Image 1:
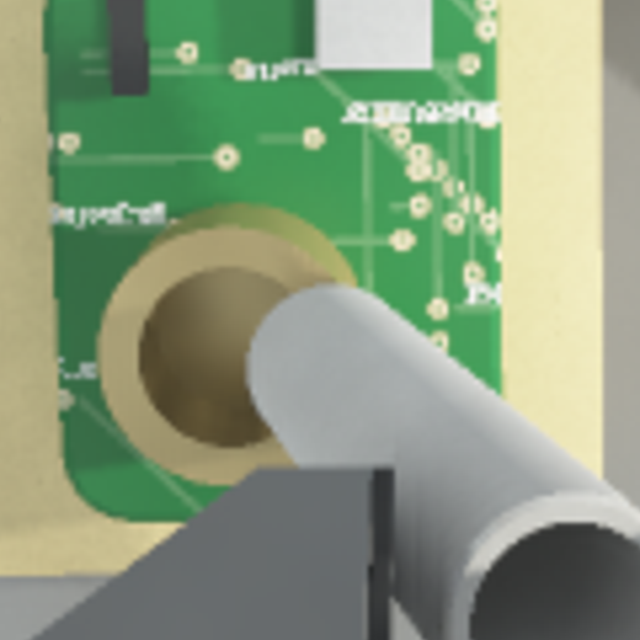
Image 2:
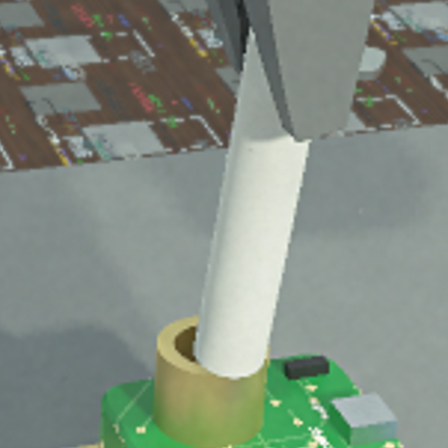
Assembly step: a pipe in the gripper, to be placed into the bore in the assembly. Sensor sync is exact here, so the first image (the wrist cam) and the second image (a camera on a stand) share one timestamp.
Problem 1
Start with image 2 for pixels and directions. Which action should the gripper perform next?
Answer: Swing the pipe's rear end 4 degrees left and 10 degrees to the far side, pivoting on its leading end. Shift the pipe 3.1 mm left and 7.5 mm to the far side. Then slide it straight in.
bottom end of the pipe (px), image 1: (330, 367)
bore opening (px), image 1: (229, 357)
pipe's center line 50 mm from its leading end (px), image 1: (472, 518)
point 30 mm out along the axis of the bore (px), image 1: (199, 436)
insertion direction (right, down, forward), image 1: [0.01, -0.18, 0.98]
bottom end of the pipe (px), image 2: (229, 352)
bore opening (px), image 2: (213, 345)
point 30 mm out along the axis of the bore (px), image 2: (223, 205)
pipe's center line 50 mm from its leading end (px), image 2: (270, 138)
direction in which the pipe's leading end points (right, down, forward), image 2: [-0.08, 0.75, 0.65]
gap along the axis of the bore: 3.4 mm
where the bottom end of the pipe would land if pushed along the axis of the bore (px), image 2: (228, 368)
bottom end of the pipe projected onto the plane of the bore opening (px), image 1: (331, 359)
